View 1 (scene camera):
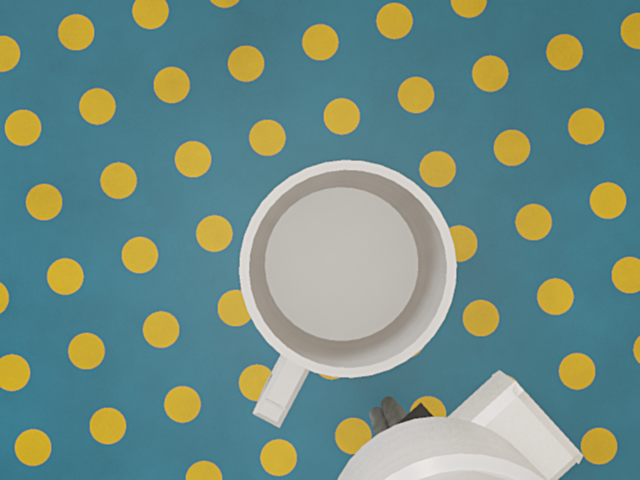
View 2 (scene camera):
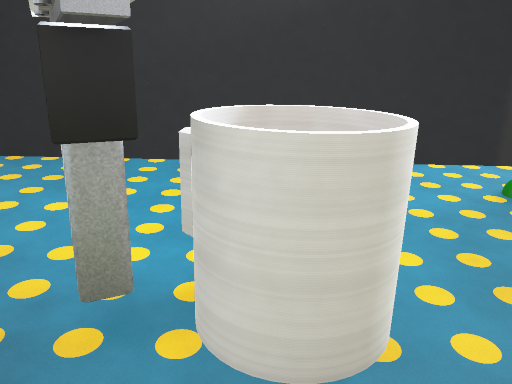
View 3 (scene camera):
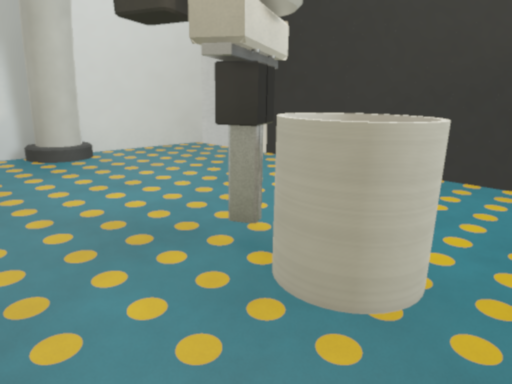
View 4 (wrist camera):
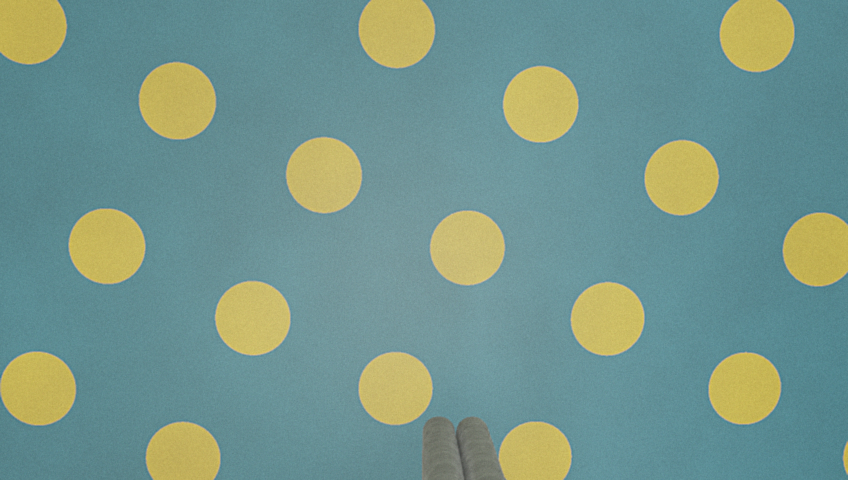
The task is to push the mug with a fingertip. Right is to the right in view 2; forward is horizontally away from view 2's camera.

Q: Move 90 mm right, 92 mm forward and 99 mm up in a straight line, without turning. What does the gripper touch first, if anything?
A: The mug
